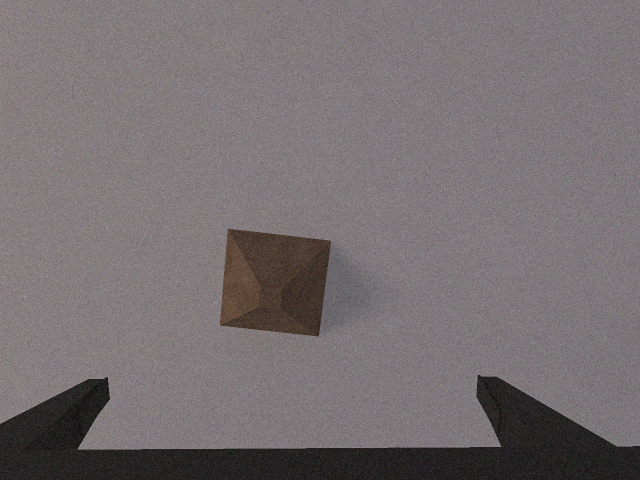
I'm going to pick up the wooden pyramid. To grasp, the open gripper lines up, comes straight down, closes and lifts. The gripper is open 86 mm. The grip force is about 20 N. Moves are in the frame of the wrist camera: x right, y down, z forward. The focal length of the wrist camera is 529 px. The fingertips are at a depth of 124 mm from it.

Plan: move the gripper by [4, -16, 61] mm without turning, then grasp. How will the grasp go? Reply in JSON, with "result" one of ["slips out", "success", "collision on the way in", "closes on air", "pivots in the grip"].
{"result": "slips out"}

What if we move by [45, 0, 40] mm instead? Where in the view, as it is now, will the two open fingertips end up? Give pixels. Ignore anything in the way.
[307, 351] and [584, 349]

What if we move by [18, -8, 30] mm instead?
[210, 332] and [507, 330]
